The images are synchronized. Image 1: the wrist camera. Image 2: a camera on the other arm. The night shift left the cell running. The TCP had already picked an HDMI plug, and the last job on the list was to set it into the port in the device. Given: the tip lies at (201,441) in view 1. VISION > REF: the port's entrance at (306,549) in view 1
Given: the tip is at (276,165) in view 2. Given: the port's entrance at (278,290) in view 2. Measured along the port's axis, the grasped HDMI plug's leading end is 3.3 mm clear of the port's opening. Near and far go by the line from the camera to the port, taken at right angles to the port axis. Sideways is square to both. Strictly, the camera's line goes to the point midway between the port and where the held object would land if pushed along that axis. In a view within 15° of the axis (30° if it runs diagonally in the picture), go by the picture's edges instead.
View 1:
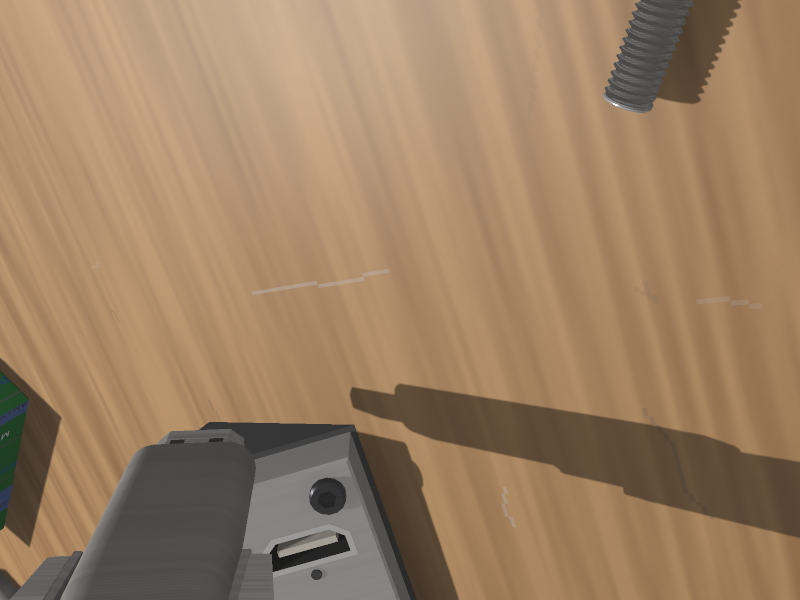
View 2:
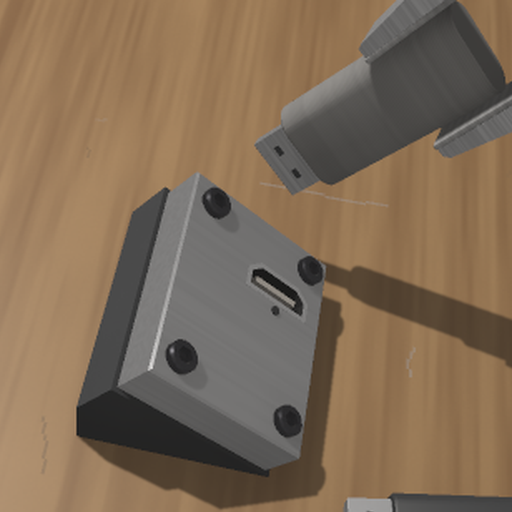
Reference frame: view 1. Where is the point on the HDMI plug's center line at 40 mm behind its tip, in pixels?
(150,595)
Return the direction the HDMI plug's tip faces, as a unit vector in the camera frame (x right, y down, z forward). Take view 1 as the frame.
[-0.09, -0.27, 0.96]
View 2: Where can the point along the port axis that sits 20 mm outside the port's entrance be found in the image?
(350,250)
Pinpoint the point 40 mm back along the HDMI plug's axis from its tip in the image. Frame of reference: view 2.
(437,70)
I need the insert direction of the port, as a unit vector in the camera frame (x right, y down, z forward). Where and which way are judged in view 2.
[-0.60, 0.29, 0.75]
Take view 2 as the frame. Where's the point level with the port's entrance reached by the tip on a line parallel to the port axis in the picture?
(265,172)
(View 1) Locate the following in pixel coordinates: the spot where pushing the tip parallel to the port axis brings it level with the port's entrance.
(205,432)
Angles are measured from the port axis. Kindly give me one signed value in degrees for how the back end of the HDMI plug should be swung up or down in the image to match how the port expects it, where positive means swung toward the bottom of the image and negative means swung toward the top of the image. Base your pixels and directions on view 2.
-4°
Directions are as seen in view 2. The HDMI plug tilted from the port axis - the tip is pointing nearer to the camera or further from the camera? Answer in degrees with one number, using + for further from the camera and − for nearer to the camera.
-2
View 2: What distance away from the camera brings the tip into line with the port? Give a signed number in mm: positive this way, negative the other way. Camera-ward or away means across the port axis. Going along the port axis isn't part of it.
-17.1
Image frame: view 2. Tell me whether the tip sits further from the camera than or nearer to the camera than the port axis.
Further
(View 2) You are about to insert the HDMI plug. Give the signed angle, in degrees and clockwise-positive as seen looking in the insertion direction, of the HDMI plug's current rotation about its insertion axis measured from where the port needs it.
+17°
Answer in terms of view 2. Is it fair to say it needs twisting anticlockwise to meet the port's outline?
Yes
